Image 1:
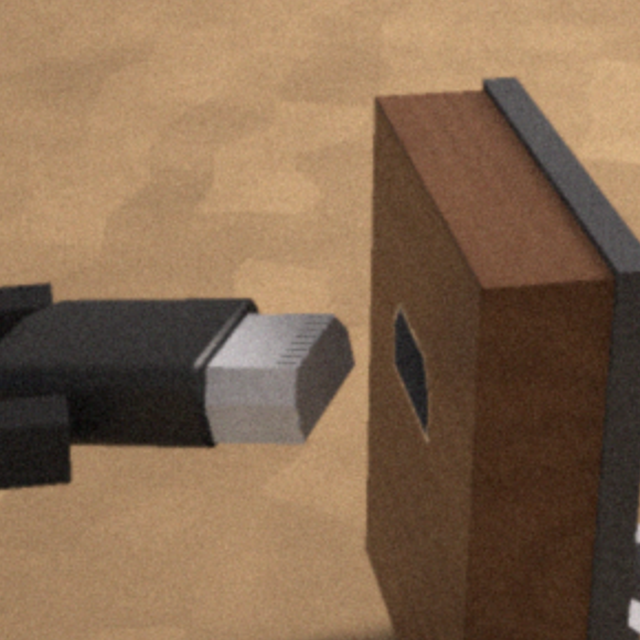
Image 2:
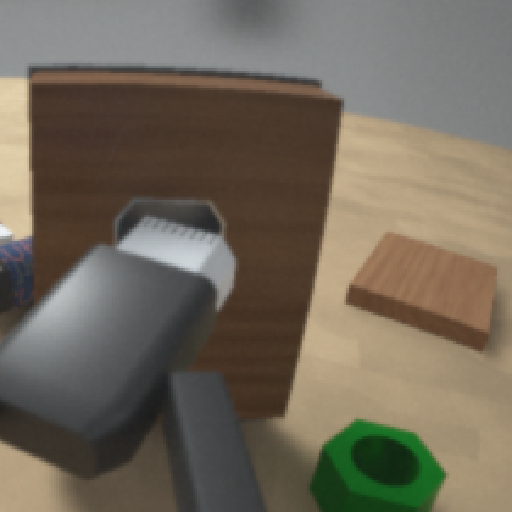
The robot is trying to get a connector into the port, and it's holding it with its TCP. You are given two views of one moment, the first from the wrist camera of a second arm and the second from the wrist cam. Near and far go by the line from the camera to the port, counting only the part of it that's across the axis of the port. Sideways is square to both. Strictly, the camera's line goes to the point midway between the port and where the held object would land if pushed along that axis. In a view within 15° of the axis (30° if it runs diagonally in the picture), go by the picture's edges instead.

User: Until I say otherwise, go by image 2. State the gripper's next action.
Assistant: Tilt the connector's tail end 33° to the right, pivoting on its tip. Move the connector 0.0008 m to the left. Then guide it straight in.
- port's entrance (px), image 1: (411, 365)
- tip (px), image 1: (324, 371)
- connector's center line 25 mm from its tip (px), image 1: (180, 371)
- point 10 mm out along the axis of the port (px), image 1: (348, 371)
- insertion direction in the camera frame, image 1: [0.98, -0.07, 0.19]
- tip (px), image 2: (182, 248)
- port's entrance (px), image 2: (170, 227)
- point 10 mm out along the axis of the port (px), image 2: (176, 244)
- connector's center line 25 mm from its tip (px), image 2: (129, 317)
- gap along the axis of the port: 0.0140 m
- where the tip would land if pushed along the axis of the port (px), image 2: (173, 224)
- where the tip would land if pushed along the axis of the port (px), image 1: (411, 364)
